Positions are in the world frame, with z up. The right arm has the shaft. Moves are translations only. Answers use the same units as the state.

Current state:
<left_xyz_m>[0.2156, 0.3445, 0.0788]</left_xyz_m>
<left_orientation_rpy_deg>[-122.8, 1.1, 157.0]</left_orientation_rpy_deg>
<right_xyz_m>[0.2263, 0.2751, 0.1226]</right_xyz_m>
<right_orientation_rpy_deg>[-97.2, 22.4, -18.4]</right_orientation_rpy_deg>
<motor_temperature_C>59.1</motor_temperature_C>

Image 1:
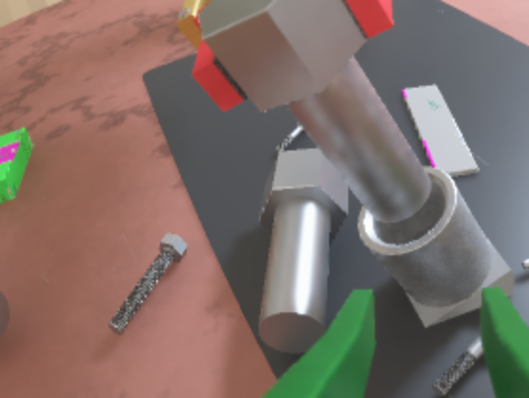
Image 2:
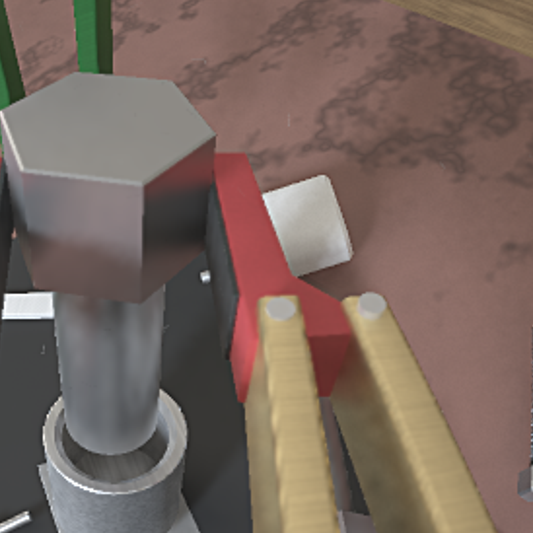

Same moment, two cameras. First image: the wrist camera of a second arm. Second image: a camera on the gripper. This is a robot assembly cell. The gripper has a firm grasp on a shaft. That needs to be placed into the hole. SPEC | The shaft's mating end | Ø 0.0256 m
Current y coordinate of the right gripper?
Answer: 0.2751

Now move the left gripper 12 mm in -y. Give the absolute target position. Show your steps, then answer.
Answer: Now at [0.2156, 0.3445, 0.0788]
Move by [0.0000, -0.0120, 0.0000]
x: 0.2156 + 0.0000 = 0.2156
y: 0.3445 - 0.0120 = 0.3325
z: 0.0788 + 0.0000 = 0.0788
=> [0.2156, 0.3325, 0.0788]
